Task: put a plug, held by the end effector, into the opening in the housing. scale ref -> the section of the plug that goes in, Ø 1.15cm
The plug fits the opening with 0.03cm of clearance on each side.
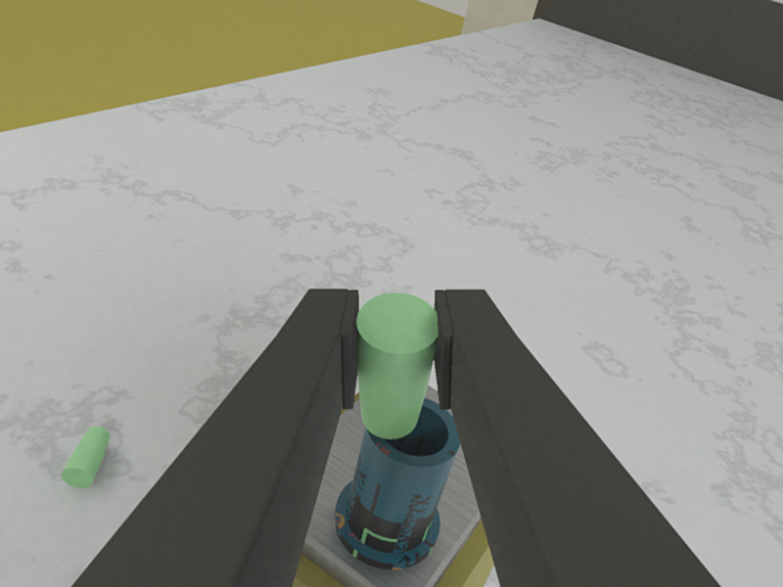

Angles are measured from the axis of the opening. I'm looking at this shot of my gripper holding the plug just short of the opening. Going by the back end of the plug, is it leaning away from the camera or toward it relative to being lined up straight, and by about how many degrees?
Toward the camera, 10°
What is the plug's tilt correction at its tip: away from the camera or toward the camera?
The tip needs 10° toward the camera.
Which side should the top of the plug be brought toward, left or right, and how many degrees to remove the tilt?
Right, 5°
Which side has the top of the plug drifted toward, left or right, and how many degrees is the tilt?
Left, 5°
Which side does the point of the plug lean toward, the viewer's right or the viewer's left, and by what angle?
The viewer's right, 5°
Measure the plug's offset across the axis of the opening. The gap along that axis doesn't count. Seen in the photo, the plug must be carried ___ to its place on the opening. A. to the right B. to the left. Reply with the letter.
A
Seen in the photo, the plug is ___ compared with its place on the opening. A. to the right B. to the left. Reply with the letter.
B
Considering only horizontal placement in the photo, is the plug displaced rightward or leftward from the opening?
It's displaced leftward.
